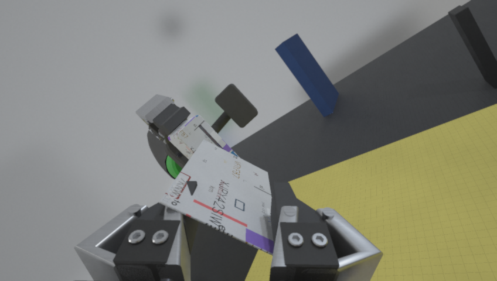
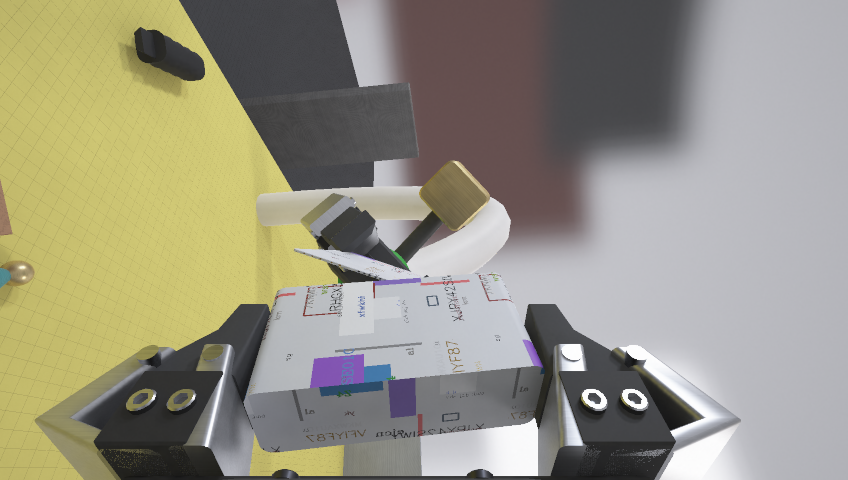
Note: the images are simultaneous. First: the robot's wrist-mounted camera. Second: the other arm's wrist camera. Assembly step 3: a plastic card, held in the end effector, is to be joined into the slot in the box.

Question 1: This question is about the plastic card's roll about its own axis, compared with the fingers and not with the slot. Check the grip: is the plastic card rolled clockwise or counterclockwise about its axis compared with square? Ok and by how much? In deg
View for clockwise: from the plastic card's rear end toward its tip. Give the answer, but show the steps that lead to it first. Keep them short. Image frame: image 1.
Across its tip, its midline runs from [205, 140] to [265, 171]
Square in the fingers, that would run from [201, 156] to [270, 157]
So it's rolled about 28° clockwise
So: 28° clockwise
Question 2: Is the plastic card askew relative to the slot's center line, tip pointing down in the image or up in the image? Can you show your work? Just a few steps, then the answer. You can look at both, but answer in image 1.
Tip at [236, 156]
50 mm back along its center line: [230, 188]
If it were straight, that would be at [274, 158]
The difference has a component of 30.6 px down in the image
At about 1.82 px/mm, that's 30.6 / 1.82 = 16.8 mm
Its rear end leans asin(16.8 / 50) = 20° that way, so its tip points up in the image
So: up
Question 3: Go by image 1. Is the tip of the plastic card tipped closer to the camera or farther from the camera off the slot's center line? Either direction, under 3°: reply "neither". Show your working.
Tip at [236, 156]
50 mm back along its center line: [230, 188]
If it were straight, that would be at [274, 158]
The difference has a component of 36.1 px closer to the camera
At about 1.56 px/mm, that's 36.1 / 1.56 = 23.1 mm
Its rear end leans asin(23.1 / 50) = 28° that way, so its tip points farther from the camera
So: farther
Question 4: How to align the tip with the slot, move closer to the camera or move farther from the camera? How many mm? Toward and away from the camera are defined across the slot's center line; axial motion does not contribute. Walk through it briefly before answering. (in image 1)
Image 1: tip at [236, 156], slot at [224, 151]
Image 2: tip at [371, 275], slot at [394, 293]
Let g be the gap along the axis, d the offset away from image 1's camera, and s the offset downward in image 1
s ≈ 3.7 mm
In image 1 it looks 8.9 mm out along the axis: 0.39 g + 0.92 d - 0.02 s = 8.9
In image 2 it looks 6.6 mm out along the axis: 0.64 g + 0.54 d - 0.55 s = 6.6
Solving: g = 8.2 mm, d = 6.3 mm
So: 6.3 mm closer
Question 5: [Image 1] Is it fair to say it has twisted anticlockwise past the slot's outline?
Yes
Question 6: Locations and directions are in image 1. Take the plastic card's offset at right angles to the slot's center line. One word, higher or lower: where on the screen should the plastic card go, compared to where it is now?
higher
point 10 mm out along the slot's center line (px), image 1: [229, 151]
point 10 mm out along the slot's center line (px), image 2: [393, 274]
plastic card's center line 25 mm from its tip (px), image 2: [380, 272]
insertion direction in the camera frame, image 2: [0.12, 0.53, -0.84]
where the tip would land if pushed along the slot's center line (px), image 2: [371, 291]
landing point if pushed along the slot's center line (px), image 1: [231, 156]
